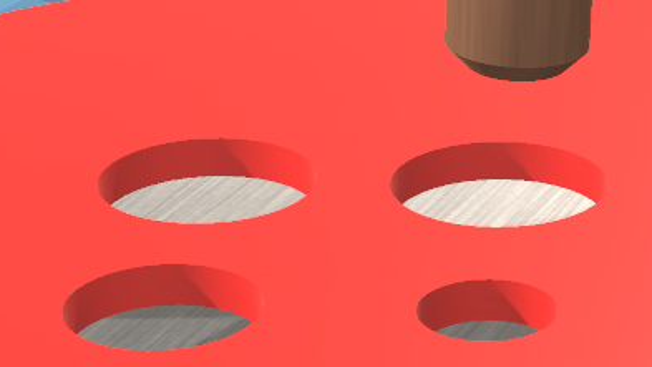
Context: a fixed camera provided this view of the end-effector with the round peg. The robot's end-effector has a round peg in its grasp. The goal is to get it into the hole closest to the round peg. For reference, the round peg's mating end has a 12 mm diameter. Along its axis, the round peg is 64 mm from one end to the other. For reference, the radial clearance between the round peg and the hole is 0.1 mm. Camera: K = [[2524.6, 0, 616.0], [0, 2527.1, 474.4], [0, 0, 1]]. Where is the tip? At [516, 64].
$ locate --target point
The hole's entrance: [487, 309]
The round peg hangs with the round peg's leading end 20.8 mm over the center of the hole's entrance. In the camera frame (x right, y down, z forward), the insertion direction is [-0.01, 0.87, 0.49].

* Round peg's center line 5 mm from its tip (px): [518, 6]
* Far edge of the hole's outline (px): [487, 279]
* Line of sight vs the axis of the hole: 64°
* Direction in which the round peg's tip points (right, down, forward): [-0.05, 0.88, 0.48]
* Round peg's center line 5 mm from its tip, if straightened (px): [516, 6]
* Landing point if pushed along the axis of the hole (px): [517, 290]
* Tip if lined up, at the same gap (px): [484, 80]

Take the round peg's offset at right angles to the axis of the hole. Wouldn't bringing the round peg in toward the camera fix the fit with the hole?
Yes

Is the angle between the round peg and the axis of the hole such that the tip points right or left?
Left

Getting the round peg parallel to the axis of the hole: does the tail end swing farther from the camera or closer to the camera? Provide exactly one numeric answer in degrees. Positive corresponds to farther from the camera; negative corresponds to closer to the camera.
-1
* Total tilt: 2°
